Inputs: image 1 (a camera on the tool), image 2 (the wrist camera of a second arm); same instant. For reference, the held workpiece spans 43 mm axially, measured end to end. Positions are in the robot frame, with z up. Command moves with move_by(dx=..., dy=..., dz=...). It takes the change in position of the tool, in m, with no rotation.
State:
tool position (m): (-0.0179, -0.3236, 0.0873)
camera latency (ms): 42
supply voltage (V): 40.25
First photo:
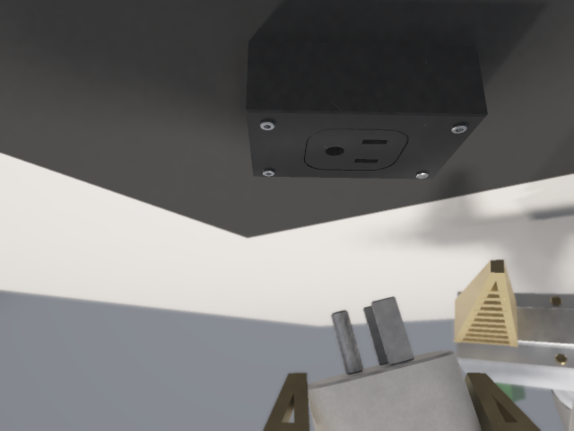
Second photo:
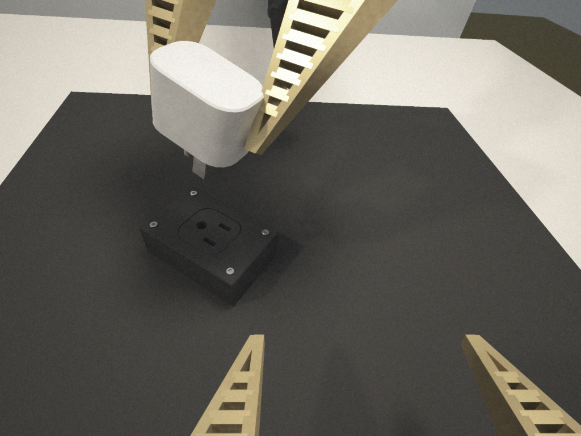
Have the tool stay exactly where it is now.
move_by(dx=0.0000, dy=0.0000, dz=0.0000)
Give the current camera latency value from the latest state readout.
42 ms
